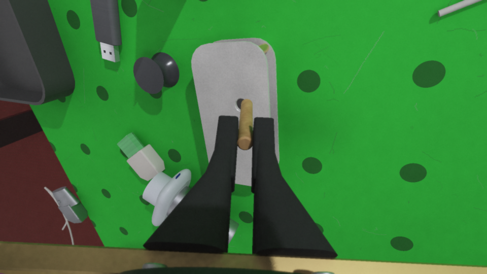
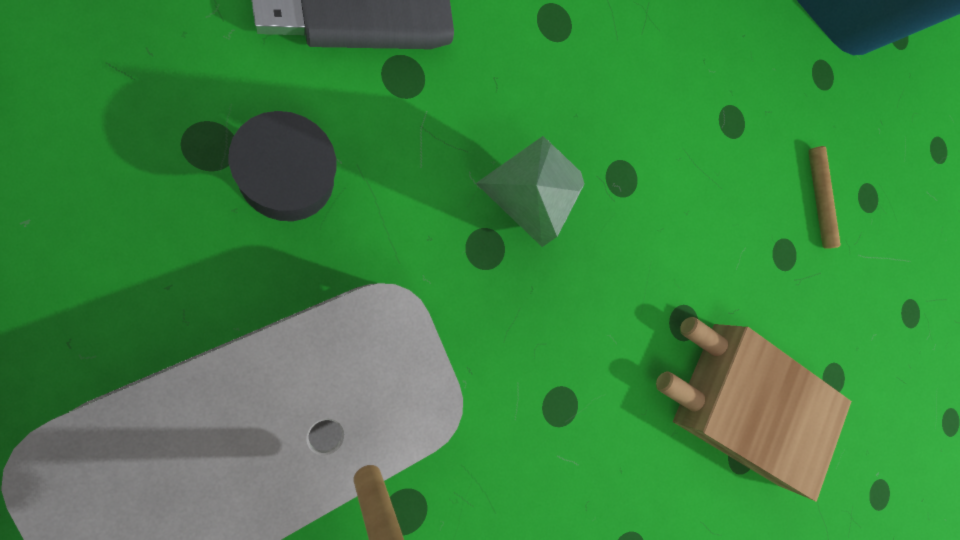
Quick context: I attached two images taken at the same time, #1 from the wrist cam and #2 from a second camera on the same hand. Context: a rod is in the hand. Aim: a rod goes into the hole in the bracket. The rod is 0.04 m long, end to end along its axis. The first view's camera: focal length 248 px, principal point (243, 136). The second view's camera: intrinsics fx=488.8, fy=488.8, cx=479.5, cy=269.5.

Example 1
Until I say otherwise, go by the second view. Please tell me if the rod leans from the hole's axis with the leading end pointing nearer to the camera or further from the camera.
Nearer

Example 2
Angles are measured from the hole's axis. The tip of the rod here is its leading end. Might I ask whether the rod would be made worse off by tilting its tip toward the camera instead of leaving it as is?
Yes
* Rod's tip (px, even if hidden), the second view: (366, 474)
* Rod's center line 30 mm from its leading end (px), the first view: (245, 131)
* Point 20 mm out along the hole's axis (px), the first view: (226, 118)

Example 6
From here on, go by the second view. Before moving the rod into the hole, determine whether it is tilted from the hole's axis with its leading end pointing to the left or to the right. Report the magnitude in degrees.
Left, 1°

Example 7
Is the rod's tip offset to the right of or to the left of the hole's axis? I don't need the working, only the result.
Right
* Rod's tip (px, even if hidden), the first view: (246, 103)
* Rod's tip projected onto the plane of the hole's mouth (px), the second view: (360, 457)
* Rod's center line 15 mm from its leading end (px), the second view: (382, 527)

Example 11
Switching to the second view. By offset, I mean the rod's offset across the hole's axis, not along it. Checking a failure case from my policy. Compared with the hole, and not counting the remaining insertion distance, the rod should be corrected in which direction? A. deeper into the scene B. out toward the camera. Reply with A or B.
B

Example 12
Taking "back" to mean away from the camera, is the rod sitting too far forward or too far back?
too far back
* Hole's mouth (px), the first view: (241, 105)
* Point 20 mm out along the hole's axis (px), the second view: (329, 466)
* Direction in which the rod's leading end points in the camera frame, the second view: [-0.40, -0.29, 0.87]
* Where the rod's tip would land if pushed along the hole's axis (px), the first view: (254, 96)
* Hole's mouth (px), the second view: (325, 436)
